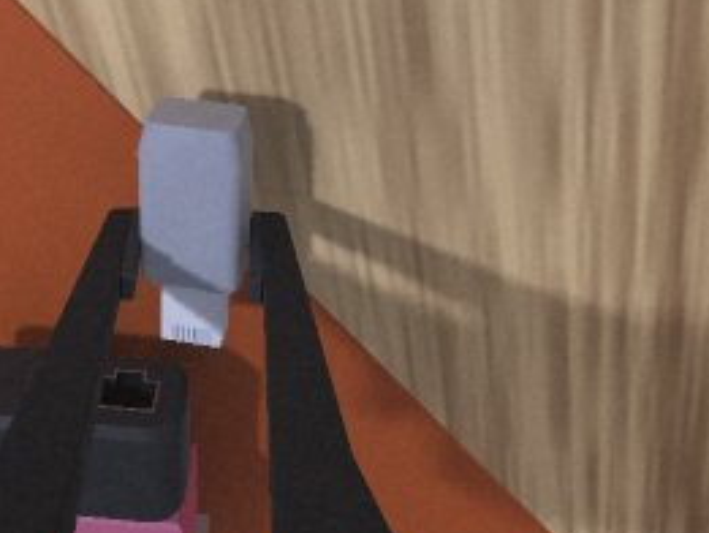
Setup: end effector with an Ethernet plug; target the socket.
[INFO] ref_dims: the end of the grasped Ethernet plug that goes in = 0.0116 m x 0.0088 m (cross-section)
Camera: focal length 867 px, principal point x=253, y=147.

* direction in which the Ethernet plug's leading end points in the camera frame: [-0.04, 0.89, 0.46]
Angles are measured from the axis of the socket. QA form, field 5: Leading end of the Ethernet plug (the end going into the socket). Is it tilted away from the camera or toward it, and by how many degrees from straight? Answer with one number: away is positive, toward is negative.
-5°
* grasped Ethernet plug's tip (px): x=195, y=333
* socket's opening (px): x=125, y=393
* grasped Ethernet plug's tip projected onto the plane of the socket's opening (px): x=195, y=387
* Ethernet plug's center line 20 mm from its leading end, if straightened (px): x=195, y=253
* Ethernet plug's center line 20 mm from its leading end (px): x=196, y=247
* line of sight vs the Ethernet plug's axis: 51°
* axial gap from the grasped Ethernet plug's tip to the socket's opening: 15 mm
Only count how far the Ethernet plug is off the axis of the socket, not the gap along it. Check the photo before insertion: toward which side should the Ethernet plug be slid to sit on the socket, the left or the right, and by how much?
The left, 14 mm
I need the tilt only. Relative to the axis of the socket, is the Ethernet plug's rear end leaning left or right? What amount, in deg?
right, 1°
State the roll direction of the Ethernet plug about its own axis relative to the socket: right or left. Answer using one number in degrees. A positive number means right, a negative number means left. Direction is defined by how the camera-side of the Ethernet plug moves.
-7
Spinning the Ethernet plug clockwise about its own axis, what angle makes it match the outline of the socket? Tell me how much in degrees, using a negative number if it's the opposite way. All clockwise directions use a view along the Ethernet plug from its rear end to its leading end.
-7
